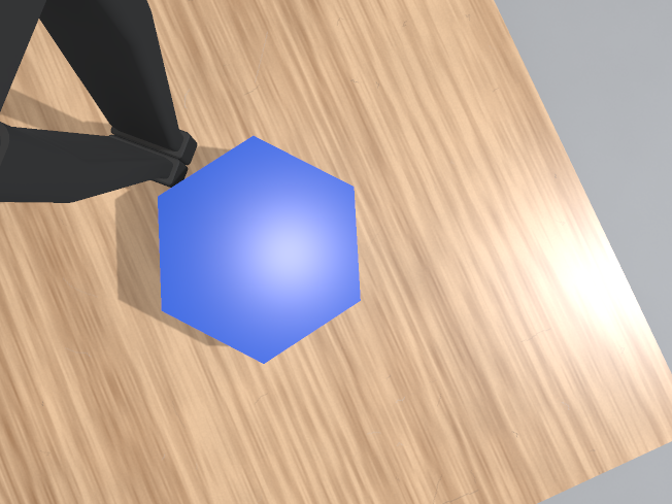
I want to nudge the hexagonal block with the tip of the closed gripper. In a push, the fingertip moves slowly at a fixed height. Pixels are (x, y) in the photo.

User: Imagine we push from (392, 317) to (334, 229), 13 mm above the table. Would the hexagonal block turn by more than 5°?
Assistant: Yes.
